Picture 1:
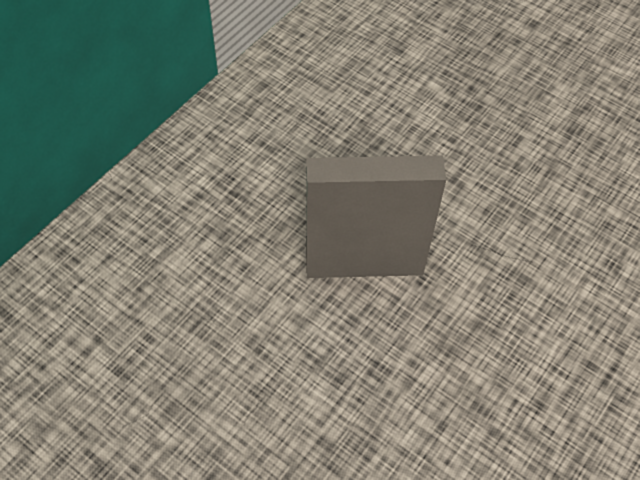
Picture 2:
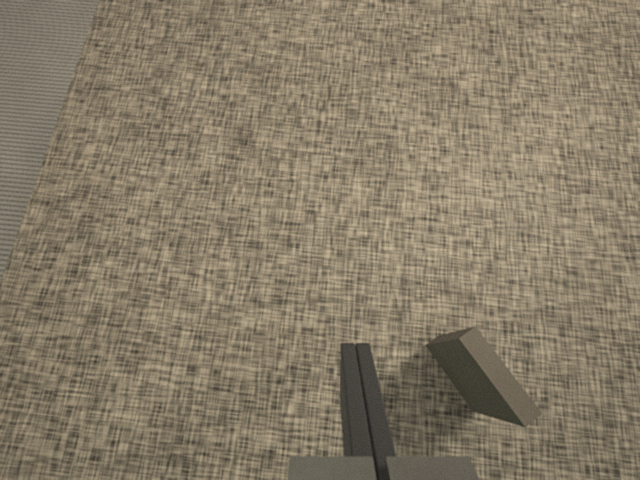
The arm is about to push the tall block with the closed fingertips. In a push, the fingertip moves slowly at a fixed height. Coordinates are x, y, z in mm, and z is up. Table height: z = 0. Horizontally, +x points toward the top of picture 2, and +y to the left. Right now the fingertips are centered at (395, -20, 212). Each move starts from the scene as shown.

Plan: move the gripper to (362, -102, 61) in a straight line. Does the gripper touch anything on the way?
No.

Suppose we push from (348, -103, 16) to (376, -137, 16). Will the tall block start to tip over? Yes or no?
No

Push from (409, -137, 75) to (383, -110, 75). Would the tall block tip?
Yes

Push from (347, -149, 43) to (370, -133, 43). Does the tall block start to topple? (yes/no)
no
